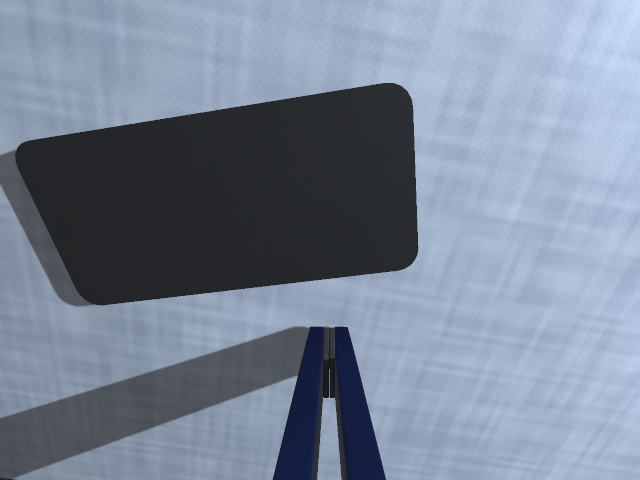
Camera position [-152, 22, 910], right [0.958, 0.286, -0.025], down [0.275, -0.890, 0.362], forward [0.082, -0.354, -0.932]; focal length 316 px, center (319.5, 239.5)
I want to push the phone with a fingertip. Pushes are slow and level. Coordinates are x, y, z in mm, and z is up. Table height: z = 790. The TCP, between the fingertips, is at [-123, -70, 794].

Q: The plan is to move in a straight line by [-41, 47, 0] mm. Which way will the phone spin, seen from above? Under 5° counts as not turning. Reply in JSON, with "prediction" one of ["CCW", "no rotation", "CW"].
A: {"prediction": "CCW"}

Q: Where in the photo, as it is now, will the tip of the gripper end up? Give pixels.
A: [264, 227]

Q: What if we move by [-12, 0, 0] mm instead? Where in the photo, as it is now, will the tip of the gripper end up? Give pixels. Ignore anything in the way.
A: [303, 340]
